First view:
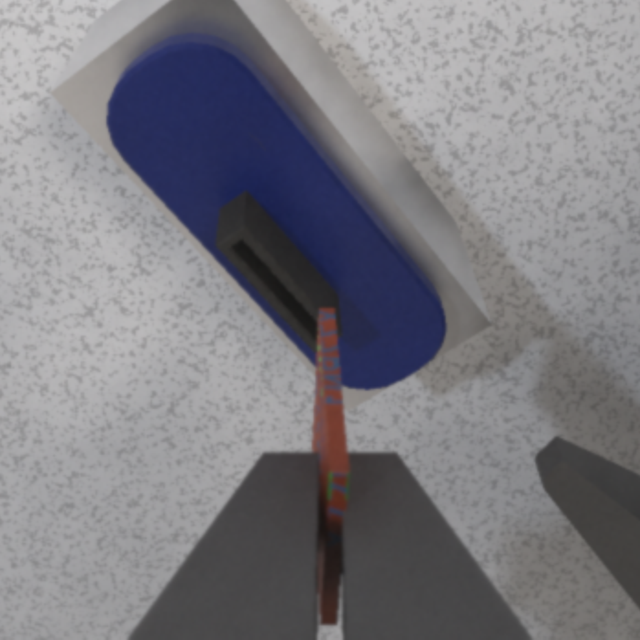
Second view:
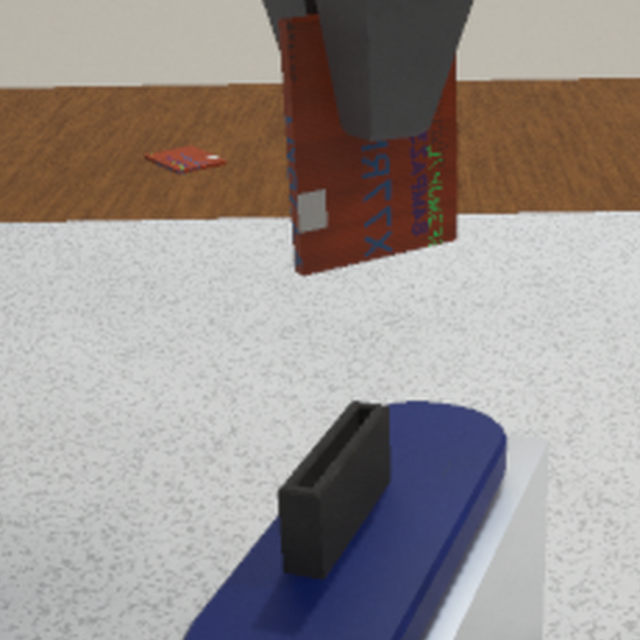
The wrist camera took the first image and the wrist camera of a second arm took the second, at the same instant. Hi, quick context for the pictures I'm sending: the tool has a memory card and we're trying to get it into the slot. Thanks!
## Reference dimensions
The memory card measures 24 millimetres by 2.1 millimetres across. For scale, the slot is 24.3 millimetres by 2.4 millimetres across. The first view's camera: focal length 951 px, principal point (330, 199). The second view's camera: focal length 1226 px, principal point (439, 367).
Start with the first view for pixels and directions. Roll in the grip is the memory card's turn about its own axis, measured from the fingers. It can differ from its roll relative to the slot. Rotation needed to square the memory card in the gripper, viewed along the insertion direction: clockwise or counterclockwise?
Counterclockwise

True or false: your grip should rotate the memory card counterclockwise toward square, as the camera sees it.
True

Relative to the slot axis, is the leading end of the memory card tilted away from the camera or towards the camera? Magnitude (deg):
0°

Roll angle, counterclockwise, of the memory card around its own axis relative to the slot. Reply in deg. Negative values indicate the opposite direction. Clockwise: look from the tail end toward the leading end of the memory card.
-39

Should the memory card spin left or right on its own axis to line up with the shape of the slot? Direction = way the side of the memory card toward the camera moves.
left

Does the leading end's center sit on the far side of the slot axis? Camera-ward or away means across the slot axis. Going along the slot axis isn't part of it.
no

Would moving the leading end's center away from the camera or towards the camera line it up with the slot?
away

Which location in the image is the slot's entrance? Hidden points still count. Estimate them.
(280, 293)

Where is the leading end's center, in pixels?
(322, 377)

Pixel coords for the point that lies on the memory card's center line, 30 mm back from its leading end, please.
(333, 539)

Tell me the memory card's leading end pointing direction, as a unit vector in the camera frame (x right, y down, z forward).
[-0.05, -0.45, 0.89]

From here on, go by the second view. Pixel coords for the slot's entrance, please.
(336, 443)

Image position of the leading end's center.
(378, 256)

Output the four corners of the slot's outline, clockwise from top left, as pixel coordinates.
(358, 405), (373, 407), (311, 486), (295, 483)

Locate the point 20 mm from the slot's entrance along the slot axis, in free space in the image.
(329, 317)

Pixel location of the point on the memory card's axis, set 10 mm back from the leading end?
(376, 183)

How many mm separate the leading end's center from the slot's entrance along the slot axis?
30 mm

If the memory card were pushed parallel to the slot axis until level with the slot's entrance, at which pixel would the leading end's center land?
(384, 451)

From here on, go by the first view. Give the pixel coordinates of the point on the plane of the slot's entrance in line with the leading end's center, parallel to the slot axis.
(315, 270)

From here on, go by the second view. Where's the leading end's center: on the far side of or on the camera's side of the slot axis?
camera's side
